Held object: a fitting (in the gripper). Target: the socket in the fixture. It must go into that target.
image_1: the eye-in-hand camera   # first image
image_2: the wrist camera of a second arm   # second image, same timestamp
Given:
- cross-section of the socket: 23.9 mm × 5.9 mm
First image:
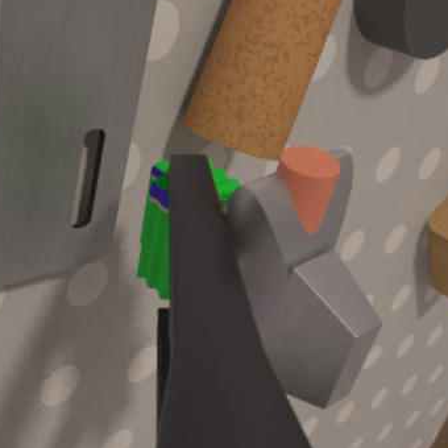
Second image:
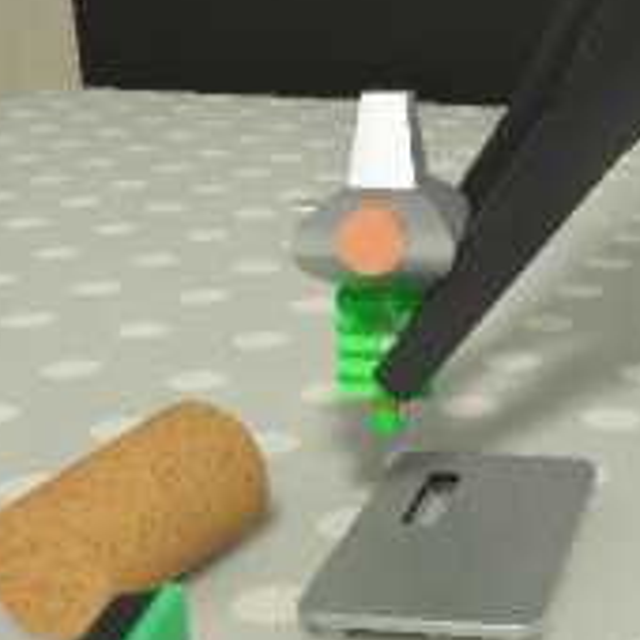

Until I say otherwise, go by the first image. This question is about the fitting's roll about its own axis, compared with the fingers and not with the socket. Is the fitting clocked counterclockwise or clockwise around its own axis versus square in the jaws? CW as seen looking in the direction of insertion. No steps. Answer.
clockwise
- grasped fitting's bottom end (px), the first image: [152, 203]
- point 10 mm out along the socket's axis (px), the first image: [115, 198]
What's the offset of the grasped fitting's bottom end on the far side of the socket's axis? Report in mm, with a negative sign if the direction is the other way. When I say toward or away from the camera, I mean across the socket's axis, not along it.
+5.9
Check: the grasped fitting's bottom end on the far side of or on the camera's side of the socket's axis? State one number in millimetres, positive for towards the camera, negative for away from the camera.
-5.9
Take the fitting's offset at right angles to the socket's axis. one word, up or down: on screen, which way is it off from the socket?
up
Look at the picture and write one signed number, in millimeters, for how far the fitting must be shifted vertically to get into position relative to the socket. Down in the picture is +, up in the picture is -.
+3.4 mm
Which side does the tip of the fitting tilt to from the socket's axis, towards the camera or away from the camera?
towards
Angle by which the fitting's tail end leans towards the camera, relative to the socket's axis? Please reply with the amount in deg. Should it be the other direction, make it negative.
-3
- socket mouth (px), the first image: [87, 180]
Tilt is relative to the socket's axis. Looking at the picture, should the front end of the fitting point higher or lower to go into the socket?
lower
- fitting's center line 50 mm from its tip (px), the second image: [388, 124]
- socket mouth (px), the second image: [432, 497]
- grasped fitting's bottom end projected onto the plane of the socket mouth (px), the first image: [111, 177]
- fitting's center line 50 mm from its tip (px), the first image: [329, 348]
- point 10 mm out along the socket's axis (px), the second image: [430, 444]
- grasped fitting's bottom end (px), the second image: [391, 418]
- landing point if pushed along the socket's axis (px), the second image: [394, 494]
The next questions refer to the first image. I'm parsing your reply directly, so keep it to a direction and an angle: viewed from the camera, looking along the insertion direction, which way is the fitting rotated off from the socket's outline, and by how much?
counterclockwise 10°
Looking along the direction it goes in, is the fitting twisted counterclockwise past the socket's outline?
Yes.
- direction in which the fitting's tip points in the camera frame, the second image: [-0.03, 0.96, 0.26]
